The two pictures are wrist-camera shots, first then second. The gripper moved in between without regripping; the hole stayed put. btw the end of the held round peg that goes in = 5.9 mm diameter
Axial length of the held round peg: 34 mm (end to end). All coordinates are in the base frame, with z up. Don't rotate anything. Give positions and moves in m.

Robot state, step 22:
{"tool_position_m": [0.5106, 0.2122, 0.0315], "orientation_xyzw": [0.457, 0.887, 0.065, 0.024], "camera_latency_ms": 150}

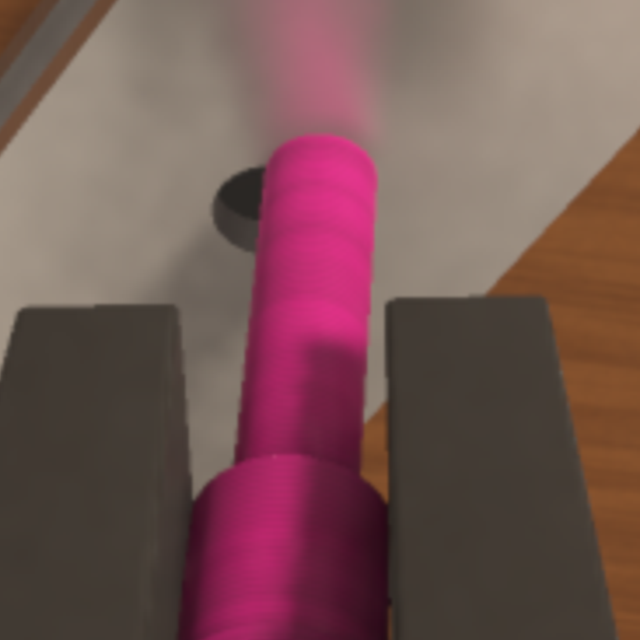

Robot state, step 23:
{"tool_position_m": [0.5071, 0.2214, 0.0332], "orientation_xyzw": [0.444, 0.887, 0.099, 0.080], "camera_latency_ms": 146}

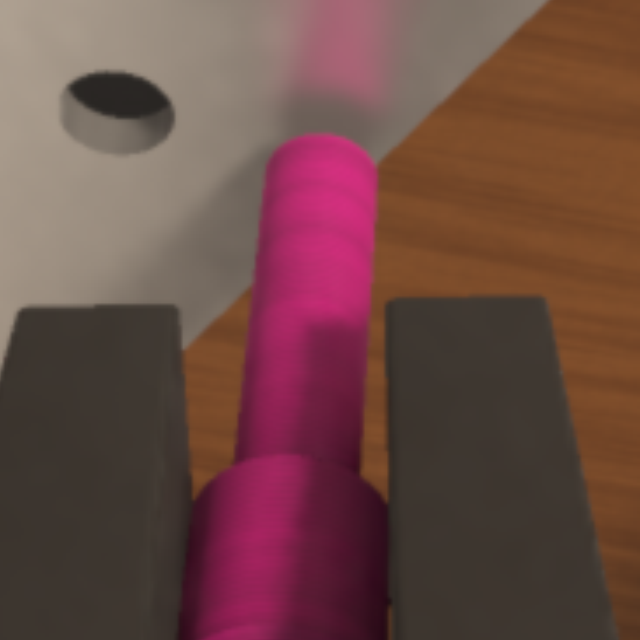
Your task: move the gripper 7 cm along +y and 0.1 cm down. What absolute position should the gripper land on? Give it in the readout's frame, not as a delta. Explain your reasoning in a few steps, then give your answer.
Now at [0.5071, 0.2214, 0.0332]
Move by [0.0000, 0.0700, -0.0010]
x: 0.5071 + 0.0000 = 0.5071
y: 0.2214 + 0.0700 = 0.2914
z: 0.0332 - 0.0010 = 0.0322
Final answer: [0.5071, 0.2914, 0.0322]
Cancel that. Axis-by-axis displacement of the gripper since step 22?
[-0.0035, 0.0092, 0.0017]
